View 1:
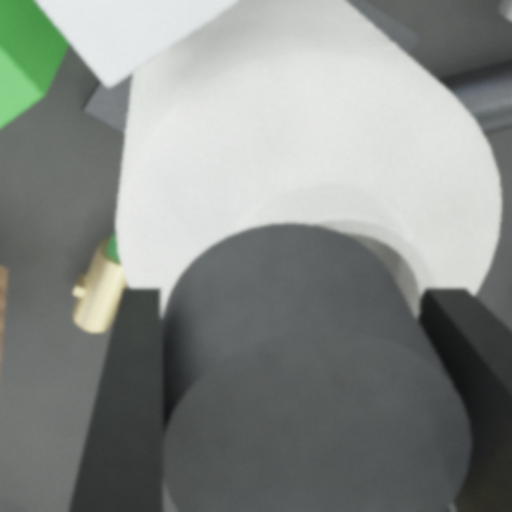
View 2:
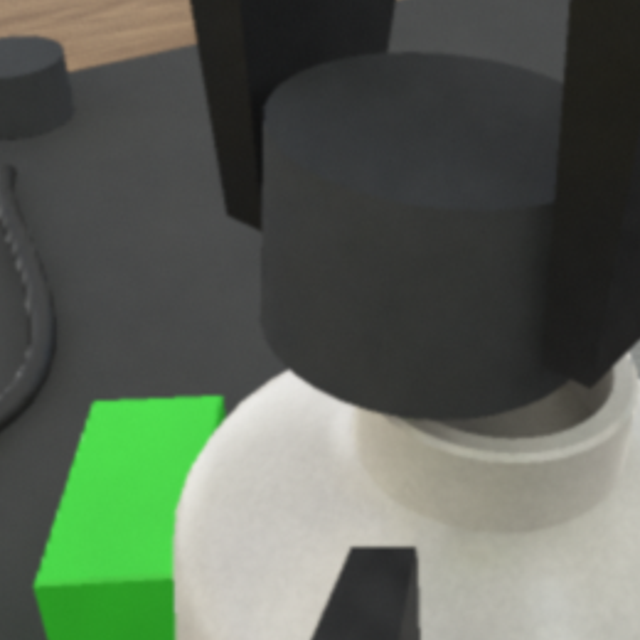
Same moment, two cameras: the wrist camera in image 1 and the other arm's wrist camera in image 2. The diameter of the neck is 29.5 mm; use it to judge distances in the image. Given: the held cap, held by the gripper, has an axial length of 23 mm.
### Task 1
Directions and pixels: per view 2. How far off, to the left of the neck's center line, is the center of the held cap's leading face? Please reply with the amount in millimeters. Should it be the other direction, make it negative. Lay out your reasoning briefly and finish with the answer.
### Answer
Leading end at (428, 315), neck at (499, 361)
Gap along the axis ≈ 2.9 mm
Pushed straight on, it lands at (426, 337)
Its miss has a component of 75.8 px to the left
Scale that way ≈ 9.5 px/mm
Offset = 75.8 / 9.5 = 8.0 mm
Answer: 8.0

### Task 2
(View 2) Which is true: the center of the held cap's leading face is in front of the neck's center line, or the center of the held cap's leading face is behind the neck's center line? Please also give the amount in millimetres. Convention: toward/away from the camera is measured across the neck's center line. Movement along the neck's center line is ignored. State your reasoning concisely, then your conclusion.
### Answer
View 2: leading end at (428, 315), neck at (499, 361)
View 1: leading end at (282, 328), neck at (336, 305)
Let g be the gap along the axis, d the offset away from view 2's camera, and s the offset to the right in view 2
s ≈ -8.0 mm
In view 2 it looks 3.8 mm out along the axis: 0.8 g + 0.6 d + 0.02 s = 3.8
In view 1 it looks 0.7 mm out along the axis: 0.62 g - 0.77 d - 0.13 s = 0.7
Solving: g = 2.9 mm, d = 2.8 mm
Answer: behind, 2.8 mm
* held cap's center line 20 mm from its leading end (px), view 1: (311, 440)
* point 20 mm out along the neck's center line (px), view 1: (375, 410)
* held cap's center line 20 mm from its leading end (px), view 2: (445, 144)
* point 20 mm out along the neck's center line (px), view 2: (521, 194)
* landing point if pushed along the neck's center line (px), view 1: (279, 315)
